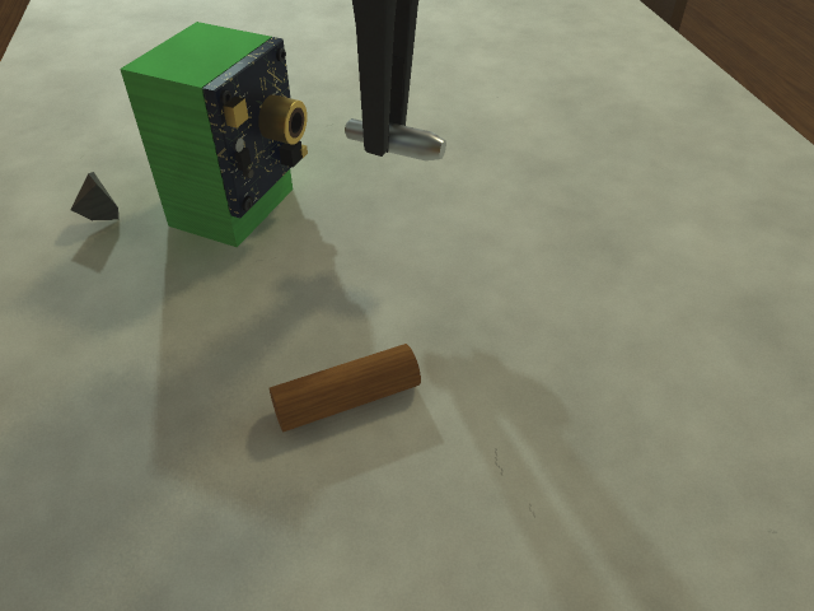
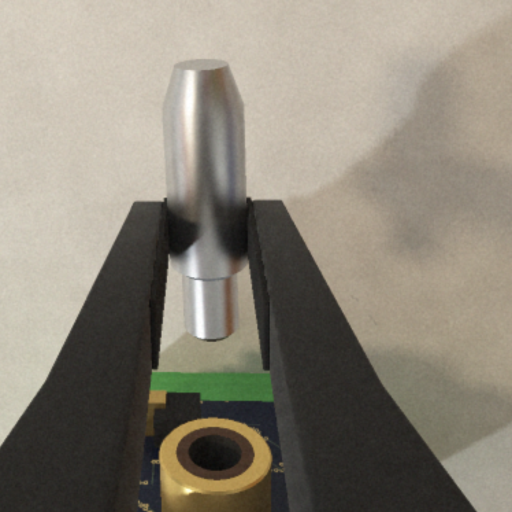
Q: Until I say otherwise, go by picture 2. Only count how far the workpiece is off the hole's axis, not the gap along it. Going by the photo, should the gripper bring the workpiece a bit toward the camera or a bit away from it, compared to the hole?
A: A bit away from the camera, 3.7 mm.
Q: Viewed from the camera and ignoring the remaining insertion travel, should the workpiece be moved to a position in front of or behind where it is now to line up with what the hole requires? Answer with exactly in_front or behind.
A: behind
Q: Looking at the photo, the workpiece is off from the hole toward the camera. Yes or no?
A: Yes
